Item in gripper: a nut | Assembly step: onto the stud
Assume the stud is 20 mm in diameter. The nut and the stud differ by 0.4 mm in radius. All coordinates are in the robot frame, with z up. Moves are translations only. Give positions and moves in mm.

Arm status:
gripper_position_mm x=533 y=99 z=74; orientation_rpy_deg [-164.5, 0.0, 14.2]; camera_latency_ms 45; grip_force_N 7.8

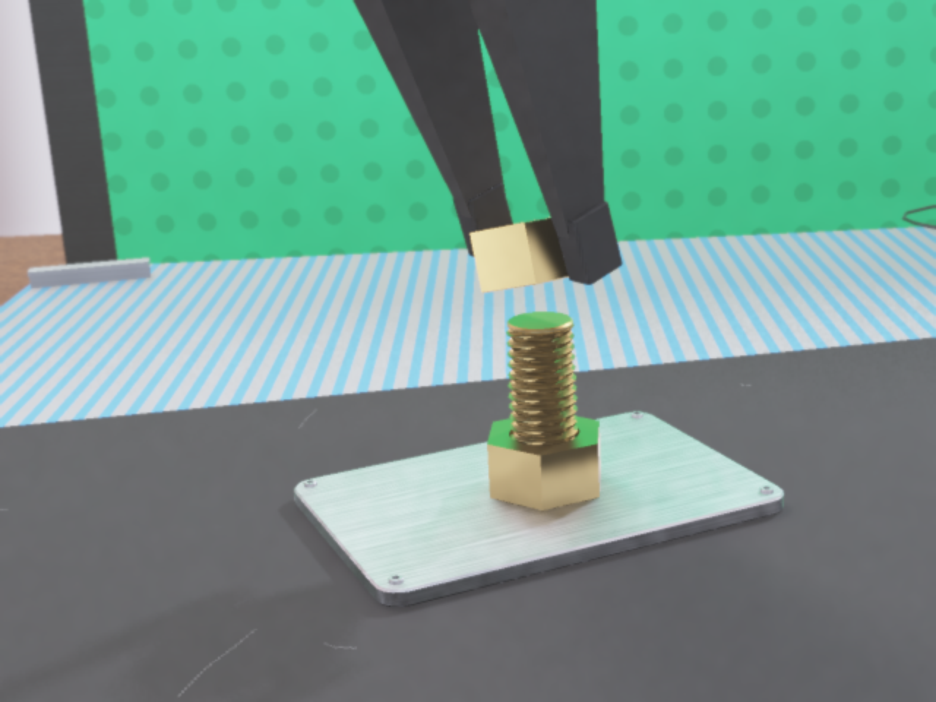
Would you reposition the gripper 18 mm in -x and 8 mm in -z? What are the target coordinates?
x=515 y=99 z=66
